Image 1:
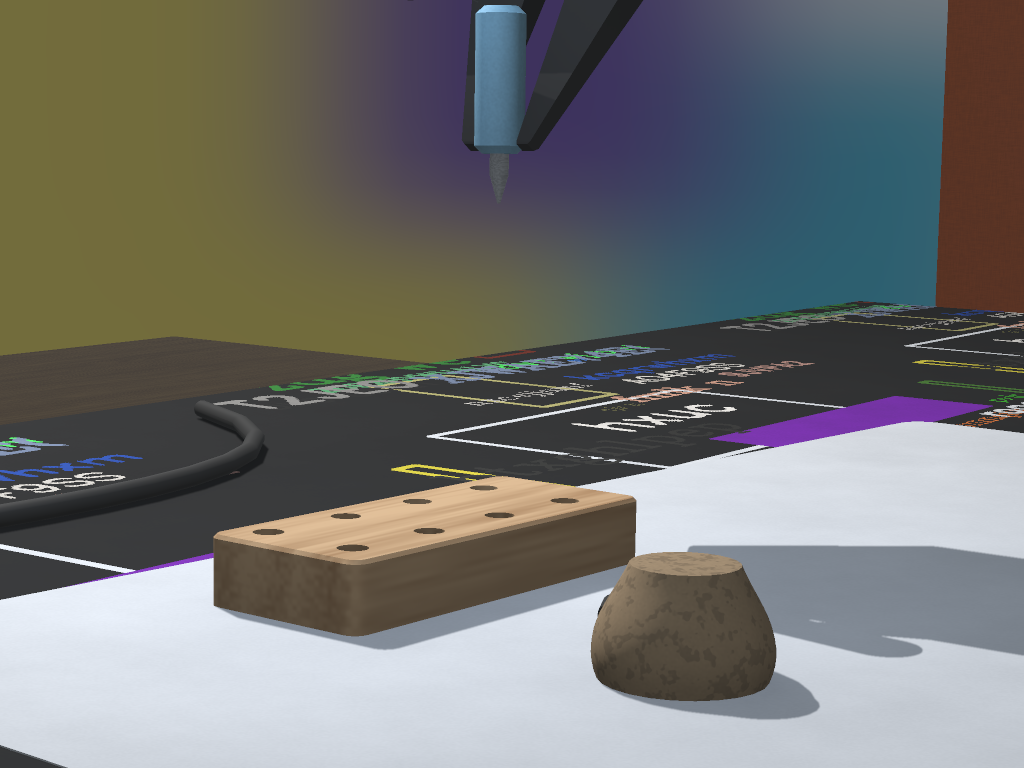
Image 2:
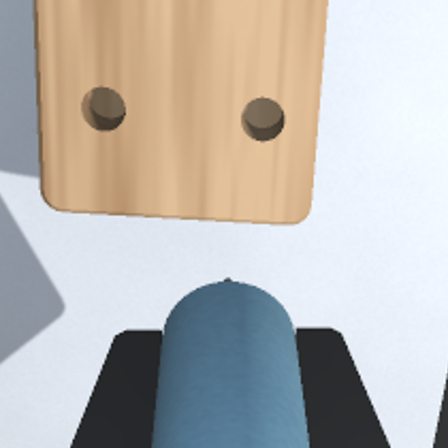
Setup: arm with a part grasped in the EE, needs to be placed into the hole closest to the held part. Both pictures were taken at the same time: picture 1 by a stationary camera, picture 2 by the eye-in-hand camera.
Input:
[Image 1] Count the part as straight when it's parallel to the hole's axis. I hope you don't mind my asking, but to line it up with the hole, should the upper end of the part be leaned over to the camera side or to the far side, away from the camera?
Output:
Camera side
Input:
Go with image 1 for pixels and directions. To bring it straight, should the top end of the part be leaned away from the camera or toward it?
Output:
Lean it 2.4 degrees toward the camera.
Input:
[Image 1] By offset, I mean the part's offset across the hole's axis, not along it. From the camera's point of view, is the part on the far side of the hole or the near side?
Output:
The near side
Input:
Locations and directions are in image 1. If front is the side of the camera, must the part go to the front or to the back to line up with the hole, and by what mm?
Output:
To the back, 3.7 mm.
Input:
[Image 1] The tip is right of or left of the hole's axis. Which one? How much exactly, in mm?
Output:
Right, 2.7 mm
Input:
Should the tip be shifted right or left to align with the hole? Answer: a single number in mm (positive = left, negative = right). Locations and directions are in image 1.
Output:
+2.7
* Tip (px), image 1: (498,203)
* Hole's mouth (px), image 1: (483,487)
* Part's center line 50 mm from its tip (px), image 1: (501,9)
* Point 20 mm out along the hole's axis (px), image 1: (484,413)
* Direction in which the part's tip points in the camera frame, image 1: [-0.01, 1.00, 0.09]
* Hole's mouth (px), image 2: (262,119)
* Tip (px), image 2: (227,280)
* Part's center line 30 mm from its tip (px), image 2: (230,421)
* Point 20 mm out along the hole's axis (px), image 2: (263,152)
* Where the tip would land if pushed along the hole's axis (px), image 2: (237,111)
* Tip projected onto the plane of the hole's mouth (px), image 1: (494,490)
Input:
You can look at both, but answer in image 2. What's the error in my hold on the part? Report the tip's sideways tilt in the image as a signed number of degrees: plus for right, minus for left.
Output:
-1.5°
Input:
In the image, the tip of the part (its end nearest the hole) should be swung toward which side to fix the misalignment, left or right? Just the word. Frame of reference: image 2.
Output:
right
